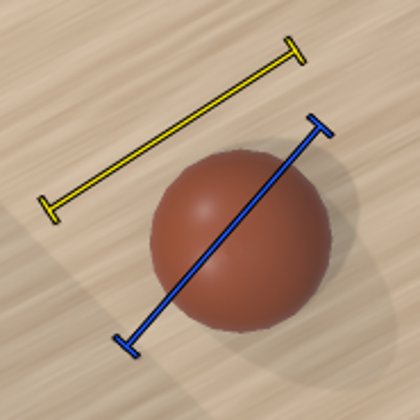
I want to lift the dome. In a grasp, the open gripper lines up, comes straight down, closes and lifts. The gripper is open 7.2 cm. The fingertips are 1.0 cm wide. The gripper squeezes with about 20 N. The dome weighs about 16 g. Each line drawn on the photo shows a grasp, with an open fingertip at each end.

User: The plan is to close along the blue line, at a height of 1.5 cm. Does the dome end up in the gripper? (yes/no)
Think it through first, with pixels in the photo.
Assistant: Open fingertips: (126, 346) and (320, 126)
Way in: clear.
The fingers overlap it by 0.9 cm from their tips.
They meet a corner or a slope.
That's too steep for friction to hold.
Answer: no
